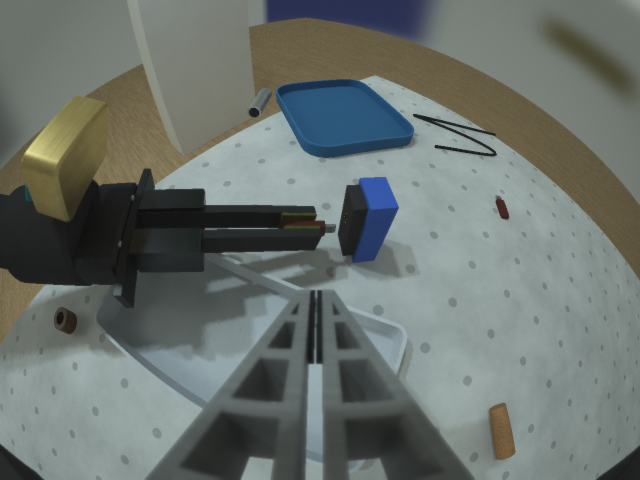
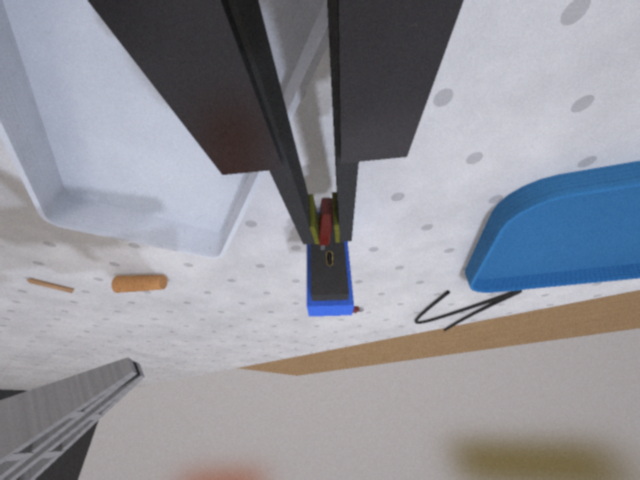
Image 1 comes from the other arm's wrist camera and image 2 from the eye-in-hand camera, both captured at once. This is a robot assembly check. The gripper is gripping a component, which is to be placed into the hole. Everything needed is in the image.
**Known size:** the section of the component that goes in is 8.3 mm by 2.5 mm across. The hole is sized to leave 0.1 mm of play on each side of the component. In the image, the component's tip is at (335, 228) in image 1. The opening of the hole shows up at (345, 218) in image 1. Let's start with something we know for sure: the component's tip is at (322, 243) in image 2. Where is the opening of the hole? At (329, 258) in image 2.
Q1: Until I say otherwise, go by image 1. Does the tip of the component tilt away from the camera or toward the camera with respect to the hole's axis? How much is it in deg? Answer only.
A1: toward, 3.1 deg
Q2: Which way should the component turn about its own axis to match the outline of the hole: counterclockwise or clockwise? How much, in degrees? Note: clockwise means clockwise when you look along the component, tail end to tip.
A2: 0.0 deg
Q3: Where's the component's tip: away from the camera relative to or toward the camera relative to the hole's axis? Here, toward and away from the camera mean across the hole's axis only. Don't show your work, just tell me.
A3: away
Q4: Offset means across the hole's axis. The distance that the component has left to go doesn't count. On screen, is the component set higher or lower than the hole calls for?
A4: lower
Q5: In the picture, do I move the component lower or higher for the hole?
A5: Move it higher in the picture.
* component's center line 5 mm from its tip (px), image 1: (327, 228)
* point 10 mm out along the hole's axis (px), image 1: (330, 219)
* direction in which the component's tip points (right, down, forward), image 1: [1.00, -0.02, 0.07]
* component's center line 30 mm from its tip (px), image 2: (327, 209)
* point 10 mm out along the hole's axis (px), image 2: (329, 249)
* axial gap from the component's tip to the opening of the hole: 7.0 mm
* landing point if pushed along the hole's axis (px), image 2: (322, 250)
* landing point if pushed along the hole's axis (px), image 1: (345, 227)
